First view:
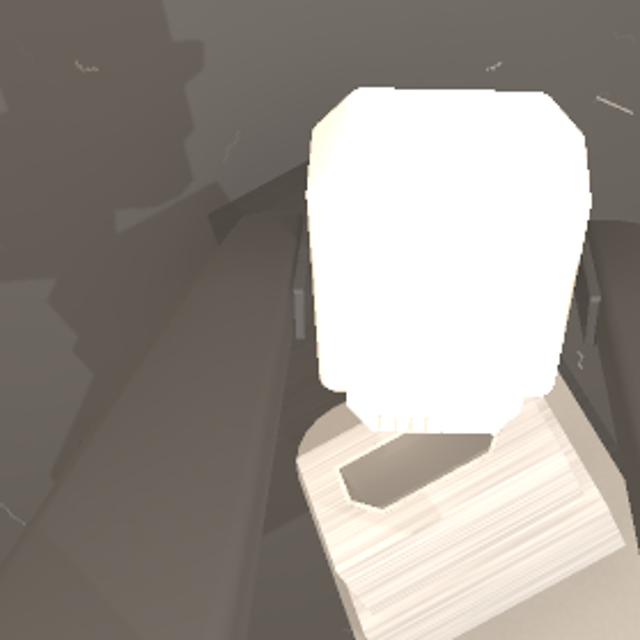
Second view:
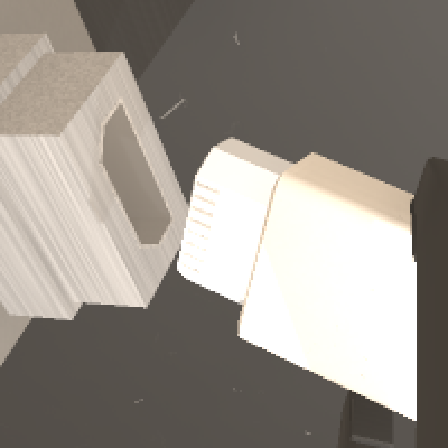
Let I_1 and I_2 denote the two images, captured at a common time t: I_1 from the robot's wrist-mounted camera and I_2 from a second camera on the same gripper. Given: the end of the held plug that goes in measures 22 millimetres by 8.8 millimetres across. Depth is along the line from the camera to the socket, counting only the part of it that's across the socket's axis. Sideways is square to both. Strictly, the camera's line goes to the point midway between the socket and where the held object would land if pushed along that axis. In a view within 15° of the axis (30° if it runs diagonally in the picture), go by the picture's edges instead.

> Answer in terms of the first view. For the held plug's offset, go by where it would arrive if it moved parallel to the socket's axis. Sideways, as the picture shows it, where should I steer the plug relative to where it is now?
Further left
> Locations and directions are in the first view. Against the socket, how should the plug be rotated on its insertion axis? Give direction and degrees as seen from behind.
Anticlockwise 22°
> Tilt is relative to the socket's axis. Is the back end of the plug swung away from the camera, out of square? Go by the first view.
No
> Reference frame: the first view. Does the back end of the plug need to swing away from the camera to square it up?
Yes
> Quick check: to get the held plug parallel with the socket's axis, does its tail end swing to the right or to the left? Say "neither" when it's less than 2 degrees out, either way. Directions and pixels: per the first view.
left
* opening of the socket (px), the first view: (423, 454)
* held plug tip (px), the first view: (433, 402)
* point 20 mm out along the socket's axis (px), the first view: (368, 370)
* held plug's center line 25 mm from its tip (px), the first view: (440, 286)
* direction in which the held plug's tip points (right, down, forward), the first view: [0.00, 0.64, 0.76]
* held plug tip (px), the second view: (200, 212)
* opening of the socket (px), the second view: (135, 184)
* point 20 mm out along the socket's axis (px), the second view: (261, 188)
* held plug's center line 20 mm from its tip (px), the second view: (322, 267)
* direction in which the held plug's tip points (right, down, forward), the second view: [-0.90, -0.40, 0.20]
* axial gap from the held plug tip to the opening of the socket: 9.1 mm
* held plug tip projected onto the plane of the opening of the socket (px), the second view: (145, 210)
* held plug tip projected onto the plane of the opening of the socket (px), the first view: (455, 440)
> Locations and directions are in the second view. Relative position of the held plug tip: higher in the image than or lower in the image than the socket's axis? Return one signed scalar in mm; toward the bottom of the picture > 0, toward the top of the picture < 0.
3.8
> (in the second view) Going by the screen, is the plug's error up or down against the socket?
The error is down on the screen.
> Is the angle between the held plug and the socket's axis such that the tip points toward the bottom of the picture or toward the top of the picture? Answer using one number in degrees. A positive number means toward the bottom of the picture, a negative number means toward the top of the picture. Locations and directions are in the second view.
-21
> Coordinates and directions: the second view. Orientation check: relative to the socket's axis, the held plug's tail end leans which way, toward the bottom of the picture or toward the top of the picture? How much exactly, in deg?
21 degrees down
